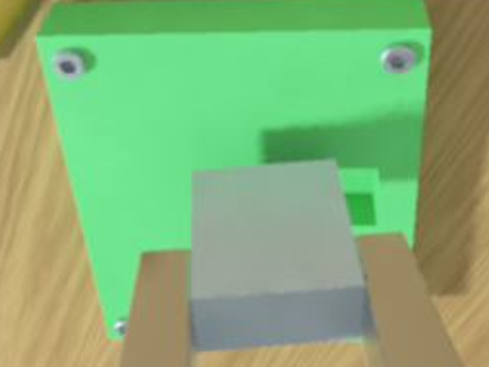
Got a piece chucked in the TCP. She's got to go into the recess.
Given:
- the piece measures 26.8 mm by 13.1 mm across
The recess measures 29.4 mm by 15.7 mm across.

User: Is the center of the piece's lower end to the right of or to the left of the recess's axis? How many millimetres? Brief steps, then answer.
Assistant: Leading end at [264, 190], recess at [305, 198]
Gap along the axis ≈ 8.0 mm
Pushed straight in, it lands at [266, 162]
Its miss has a component of 39.9 px to the left
Scale that way ≈ 4.97 px/mm
Offset = 39.9 / 4.97 = 8.0 mm
=> left, 8.0 mm
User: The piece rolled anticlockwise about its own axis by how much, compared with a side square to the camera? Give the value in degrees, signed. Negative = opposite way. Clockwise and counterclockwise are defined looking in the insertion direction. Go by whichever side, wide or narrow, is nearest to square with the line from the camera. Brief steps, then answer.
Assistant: Across its leading end, its midline runs from [193, 195] to [334, 185]
Square to the camera, that would run from [194, 198] to [334, 182]
So it's rolled about 3° clockwise
=> -3
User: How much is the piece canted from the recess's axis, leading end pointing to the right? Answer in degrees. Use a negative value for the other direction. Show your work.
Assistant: Leading end at [264, 190]
20 mm back along its center line: [273, 272]
If it were straight, that would be at [260, 273]
The difference has a component of 13.6 px to the right
At about 5.96 px/mm, that's 13.6 / 5.96 = 2.3 mm
Its rear end leans asin(2.3 / 20) = 7° that way, so its leading end points to the left
=> -7
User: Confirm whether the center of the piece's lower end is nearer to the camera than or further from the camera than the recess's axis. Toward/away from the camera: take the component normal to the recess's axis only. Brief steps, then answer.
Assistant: Leading end at [264, 190], recess at [305, 198]
Gap along the axis ≈ 8.0 mm
Pushed straight in, it lands at [266, 162]
Its miss has a component of 34.9 px nearer to the camera
Scale that way ≈ 3.7 px/mm
Offset = 34.9 / 3.7 = 9.4 mm
=> nearer
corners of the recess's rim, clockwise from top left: [231, 169], [379, 169], [376, 225], [236, 225]
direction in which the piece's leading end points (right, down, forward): [-0.06, -0.55, 0.83]
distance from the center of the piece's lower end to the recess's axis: 12.4 mm
